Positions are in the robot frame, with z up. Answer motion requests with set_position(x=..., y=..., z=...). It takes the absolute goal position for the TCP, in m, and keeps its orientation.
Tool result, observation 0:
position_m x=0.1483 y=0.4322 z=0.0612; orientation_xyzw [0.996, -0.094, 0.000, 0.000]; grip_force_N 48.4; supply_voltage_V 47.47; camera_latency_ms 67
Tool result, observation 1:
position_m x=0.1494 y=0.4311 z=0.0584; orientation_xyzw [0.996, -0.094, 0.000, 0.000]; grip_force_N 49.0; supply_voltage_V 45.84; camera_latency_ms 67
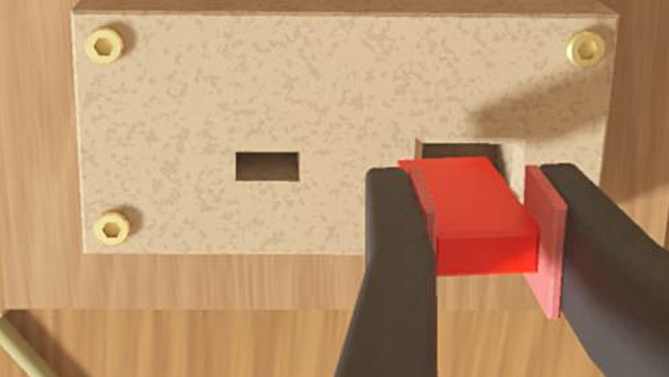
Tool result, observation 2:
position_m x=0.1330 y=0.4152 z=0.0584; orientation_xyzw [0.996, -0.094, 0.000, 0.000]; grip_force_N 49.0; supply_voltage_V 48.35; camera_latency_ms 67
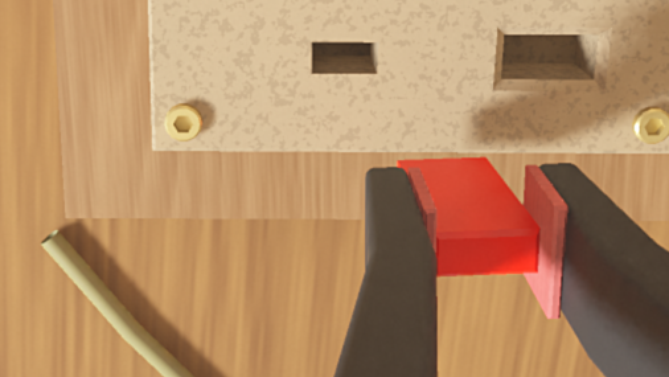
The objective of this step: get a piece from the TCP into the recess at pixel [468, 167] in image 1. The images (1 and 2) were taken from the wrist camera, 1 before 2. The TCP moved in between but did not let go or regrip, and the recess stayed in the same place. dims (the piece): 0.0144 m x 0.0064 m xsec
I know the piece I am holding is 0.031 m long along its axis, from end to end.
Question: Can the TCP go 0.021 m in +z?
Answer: set_position(x=0.1330, y=0.4152, z=0.0794)

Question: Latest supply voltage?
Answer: 48.35 V
